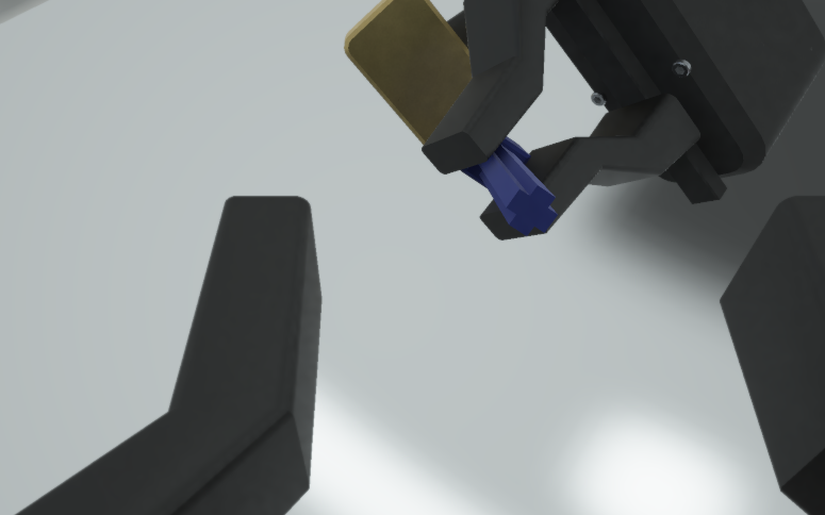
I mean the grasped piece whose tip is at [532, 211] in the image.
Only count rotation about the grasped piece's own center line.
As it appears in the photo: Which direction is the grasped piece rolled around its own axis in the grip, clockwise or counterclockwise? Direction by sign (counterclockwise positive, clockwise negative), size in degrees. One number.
15.8
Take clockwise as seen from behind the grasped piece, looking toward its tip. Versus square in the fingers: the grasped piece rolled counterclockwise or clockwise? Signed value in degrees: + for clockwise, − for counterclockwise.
15.8
